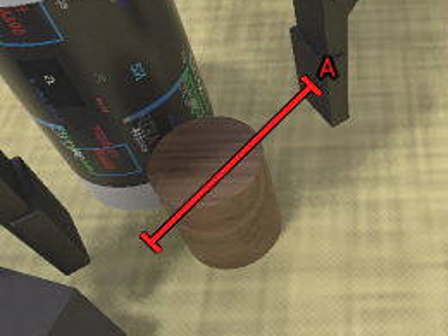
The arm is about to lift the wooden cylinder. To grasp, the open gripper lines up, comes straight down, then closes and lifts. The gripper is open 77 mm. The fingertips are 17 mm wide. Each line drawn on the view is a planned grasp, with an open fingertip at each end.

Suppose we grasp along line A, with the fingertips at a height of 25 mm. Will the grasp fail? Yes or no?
No
